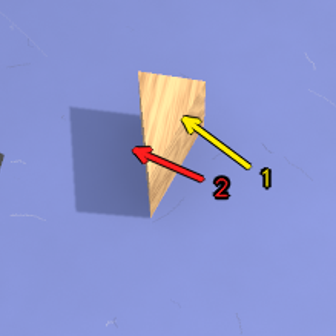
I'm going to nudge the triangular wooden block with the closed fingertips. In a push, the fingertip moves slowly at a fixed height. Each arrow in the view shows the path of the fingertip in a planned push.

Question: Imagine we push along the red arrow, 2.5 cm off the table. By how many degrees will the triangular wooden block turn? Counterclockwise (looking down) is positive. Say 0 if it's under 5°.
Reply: -43
